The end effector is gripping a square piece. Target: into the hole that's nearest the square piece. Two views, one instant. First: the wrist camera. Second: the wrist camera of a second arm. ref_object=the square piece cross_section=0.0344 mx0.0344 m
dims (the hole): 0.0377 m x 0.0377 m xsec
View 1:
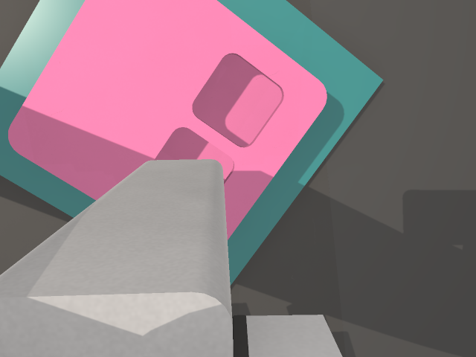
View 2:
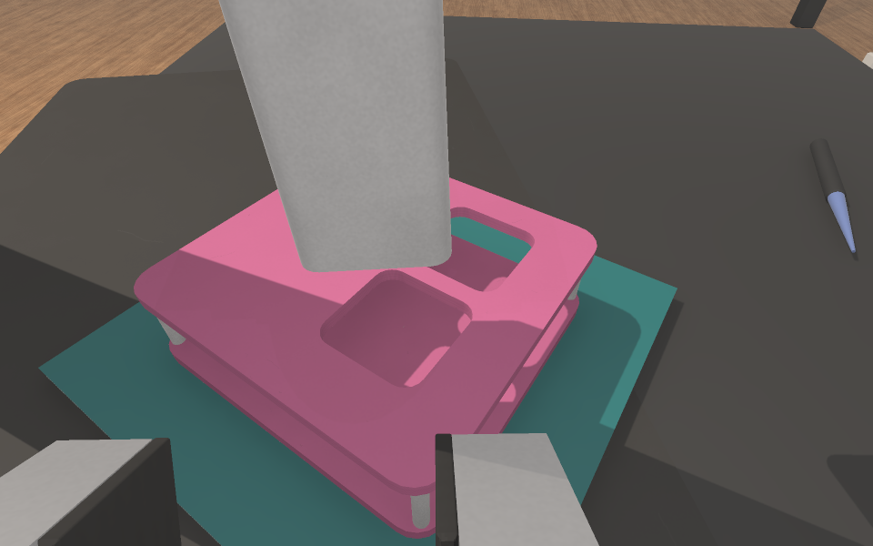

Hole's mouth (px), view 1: (189, 172)
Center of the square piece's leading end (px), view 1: (183, 199)
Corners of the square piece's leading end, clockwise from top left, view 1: (140, 160), (222, 158), (224, 237), (144, 239)
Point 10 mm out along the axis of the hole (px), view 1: (189, 176)
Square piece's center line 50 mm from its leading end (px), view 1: (168, 239)
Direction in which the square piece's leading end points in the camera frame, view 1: [-0.04, -0.20, 0.98]
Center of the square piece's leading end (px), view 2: (379, 223)
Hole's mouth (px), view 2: (397, 321)
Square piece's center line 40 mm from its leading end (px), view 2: (353, 53)
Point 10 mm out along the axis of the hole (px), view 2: (395, 300)
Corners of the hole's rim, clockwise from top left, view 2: (310, 333), (387, 264), (480, 310), (410, 395)
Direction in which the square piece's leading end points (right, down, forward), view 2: [0.05, 0.74, 0.67]
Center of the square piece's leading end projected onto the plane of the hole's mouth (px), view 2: (389, 330)
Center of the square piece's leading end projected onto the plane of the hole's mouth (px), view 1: (185, 178)

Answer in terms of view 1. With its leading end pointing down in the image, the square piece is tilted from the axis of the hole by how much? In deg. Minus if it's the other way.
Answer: 2

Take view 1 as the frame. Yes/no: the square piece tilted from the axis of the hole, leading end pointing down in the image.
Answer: Yes

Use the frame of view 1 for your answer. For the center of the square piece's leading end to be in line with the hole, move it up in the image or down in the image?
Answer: Up

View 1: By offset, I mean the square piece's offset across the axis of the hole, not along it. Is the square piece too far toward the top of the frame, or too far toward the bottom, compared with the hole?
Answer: Too far toward the bottom

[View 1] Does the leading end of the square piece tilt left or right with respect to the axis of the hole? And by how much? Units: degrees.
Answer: Right, 3°

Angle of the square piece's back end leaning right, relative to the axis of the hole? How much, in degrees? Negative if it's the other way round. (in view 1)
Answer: -3

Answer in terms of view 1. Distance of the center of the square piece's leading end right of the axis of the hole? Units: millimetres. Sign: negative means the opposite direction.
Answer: -2.2

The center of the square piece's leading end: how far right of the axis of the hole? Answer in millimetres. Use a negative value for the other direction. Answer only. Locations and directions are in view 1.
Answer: -2.2

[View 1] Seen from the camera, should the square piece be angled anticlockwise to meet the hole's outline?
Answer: No

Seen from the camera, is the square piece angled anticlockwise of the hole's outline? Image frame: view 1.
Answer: Yes

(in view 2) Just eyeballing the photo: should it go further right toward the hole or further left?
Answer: It should go further right.
